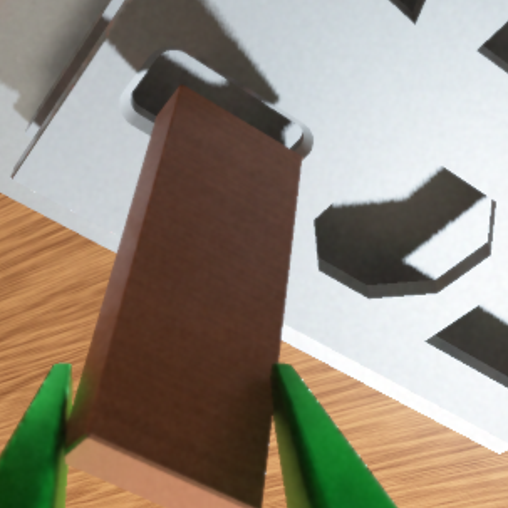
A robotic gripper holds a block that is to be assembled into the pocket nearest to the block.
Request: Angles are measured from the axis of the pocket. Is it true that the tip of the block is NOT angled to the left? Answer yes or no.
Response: yes

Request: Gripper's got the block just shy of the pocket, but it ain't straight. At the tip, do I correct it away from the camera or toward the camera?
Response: Away

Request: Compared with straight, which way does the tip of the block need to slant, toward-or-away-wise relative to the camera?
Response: Away from the camera

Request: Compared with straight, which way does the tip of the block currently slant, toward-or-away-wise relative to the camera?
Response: Toward the camera

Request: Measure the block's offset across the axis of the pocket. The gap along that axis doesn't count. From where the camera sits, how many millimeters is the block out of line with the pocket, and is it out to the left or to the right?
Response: 3 mm, to the right

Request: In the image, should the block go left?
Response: Yes

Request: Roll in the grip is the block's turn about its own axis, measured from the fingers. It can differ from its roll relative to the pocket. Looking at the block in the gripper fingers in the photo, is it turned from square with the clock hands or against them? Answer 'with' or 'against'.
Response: with

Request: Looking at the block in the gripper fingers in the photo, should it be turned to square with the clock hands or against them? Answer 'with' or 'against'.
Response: against

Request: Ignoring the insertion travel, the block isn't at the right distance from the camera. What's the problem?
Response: It's too close to the camera.

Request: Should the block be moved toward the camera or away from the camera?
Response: away from the camera

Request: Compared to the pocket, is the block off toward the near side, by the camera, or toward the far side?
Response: Toward the near side, 2 mm.

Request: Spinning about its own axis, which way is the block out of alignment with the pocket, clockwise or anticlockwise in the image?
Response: It's out anticlockwise.
